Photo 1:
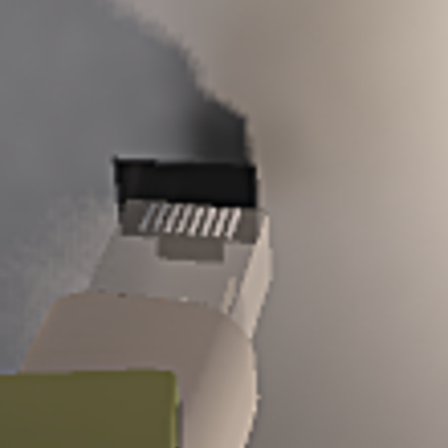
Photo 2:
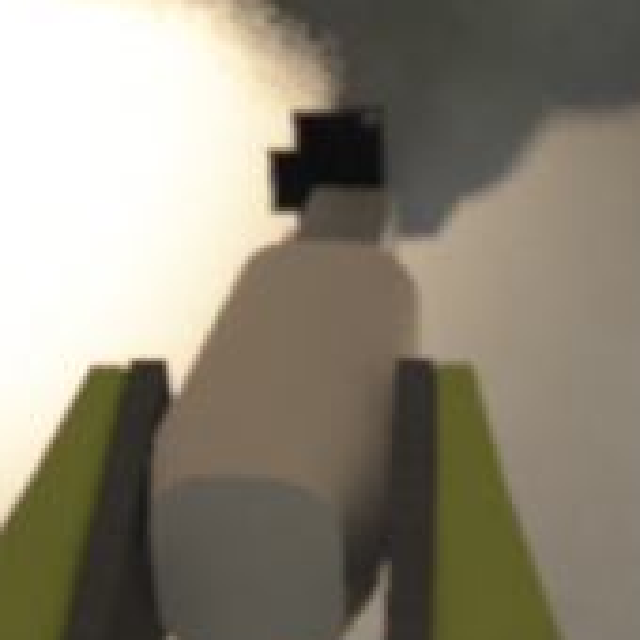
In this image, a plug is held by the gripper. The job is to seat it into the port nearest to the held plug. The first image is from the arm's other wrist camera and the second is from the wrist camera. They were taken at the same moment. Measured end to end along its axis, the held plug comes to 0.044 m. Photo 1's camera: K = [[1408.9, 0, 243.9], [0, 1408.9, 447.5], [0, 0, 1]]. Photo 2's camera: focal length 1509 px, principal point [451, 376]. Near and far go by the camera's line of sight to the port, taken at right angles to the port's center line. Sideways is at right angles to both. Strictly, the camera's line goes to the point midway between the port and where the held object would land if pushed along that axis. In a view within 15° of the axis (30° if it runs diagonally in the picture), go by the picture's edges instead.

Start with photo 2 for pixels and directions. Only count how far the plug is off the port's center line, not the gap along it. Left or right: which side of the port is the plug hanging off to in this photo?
right
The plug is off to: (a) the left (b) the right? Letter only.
b
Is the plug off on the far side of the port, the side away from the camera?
Yes
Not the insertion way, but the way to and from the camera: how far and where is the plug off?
3 mm too far from the camera
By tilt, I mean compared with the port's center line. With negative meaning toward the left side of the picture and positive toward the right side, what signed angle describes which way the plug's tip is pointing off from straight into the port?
+7.8°
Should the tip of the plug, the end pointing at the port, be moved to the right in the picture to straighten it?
No
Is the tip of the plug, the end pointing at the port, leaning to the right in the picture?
Yes
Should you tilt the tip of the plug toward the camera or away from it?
toward
